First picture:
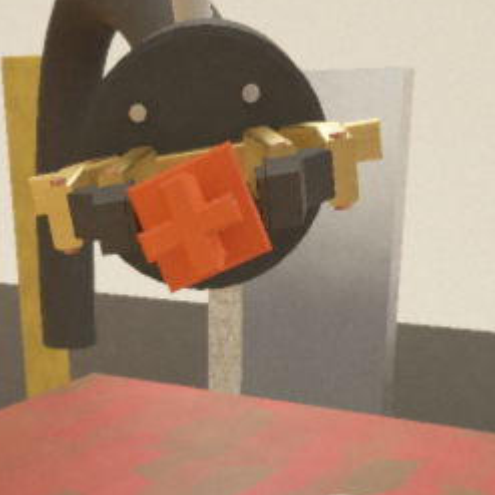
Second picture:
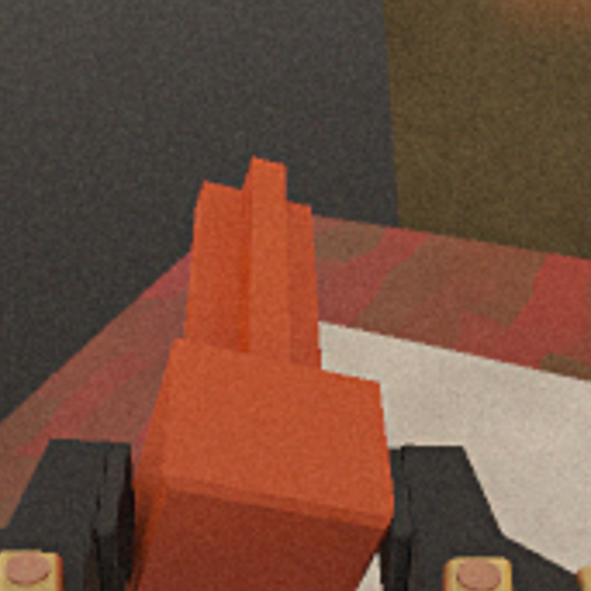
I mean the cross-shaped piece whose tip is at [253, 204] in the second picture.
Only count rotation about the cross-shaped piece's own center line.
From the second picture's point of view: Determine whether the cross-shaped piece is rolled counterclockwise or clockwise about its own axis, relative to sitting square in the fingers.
clockwise
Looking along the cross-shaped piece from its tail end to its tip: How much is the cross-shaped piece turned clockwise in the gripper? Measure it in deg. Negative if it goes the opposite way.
15
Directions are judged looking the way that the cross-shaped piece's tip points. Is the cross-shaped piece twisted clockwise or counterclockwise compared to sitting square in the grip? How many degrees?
clockwise, 15°
